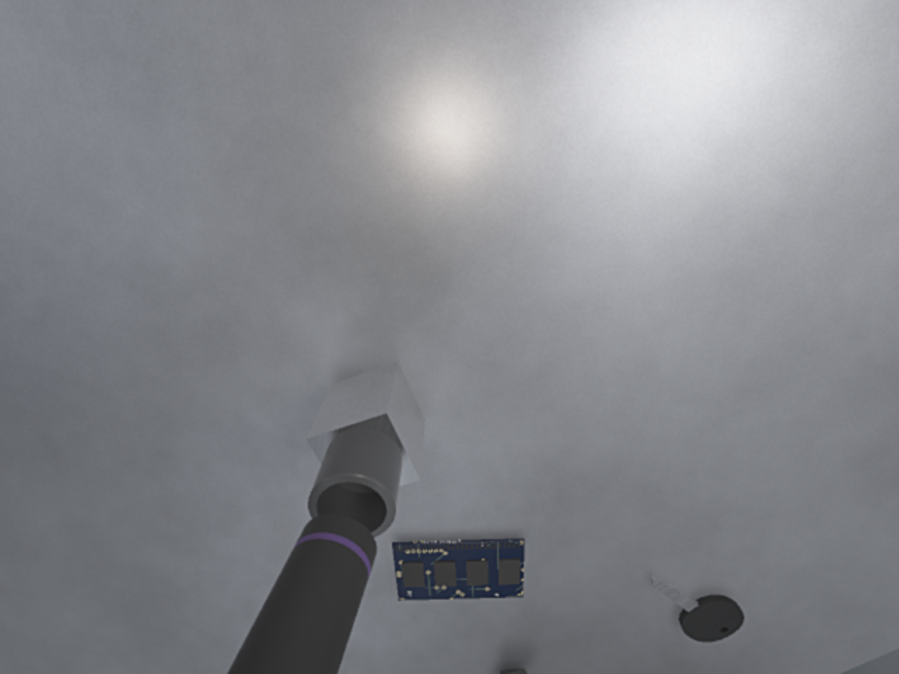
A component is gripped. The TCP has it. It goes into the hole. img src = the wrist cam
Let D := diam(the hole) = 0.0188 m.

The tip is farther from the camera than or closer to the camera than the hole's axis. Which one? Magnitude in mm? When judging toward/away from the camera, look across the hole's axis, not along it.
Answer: closer, 3.4 mm

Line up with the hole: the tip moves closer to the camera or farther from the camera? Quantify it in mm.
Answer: farther, 3.4 mm

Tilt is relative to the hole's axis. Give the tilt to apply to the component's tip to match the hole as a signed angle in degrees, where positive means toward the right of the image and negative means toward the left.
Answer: -7°

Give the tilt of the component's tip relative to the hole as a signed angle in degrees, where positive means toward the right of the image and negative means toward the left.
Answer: +7°

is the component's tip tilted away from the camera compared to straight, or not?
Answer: no

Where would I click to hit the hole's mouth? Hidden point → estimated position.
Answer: [351, 509]

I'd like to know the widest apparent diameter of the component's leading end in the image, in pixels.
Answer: 77 px

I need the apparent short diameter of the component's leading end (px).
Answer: 54 px

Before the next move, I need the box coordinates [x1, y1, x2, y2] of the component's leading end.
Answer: [303, 512, 377, 570]

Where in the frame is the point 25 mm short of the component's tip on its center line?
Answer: [295, 647]

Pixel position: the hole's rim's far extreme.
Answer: [345, 534]

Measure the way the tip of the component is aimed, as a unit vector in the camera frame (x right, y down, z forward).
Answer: [0.13, -0.40, 0.91]

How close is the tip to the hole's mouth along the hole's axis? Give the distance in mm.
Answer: 14.1 mm

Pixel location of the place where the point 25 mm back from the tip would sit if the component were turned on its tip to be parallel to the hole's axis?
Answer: [312, 648]

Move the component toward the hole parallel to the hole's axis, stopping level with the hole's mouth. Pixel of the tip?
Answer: [351, 499]
